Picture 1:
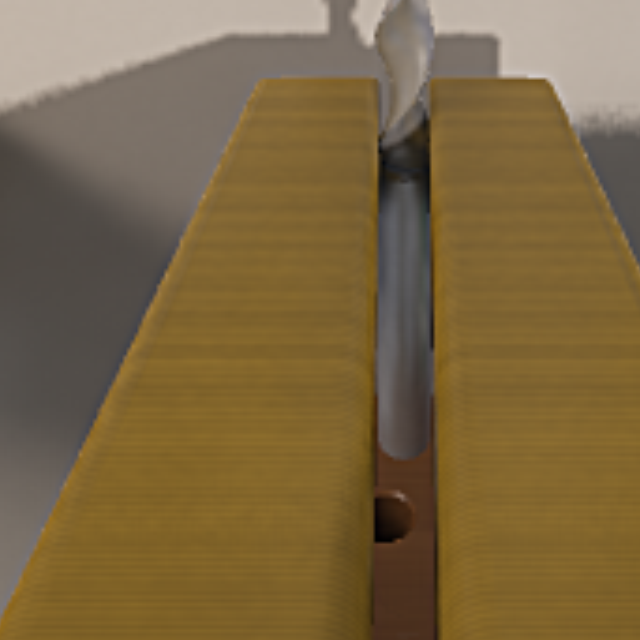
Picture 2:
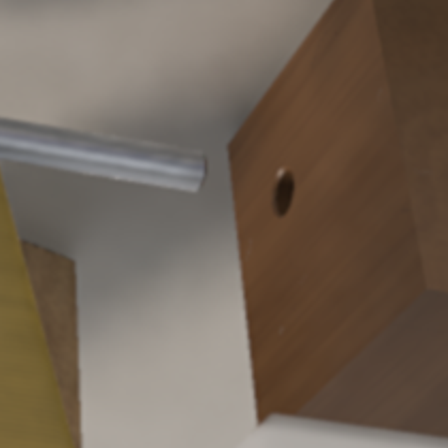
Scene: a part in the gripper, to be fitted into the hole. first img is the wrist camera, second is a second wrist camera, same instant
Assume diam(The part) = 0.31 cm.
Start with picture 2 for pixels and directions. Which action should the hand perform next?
Move the part 1.1 mm to the far side. Then push it straight in.
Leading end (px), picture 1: (404, 442)
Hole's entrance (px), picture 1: (385, 516)
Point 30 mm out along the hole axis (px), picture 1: (382, 148)
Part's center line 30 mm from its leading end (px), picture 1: (404, 47)
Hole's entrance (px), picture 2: (282, 192)
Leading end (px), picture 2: (200, 171)
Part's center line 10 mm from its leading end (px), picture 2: (71, 150)
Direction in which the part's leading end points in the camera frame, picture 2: [0.97, 0.18, 0.17]
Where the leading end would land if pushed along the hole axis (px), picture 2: (289, 186)
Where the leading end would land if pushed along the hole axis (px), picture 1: (404, 519)
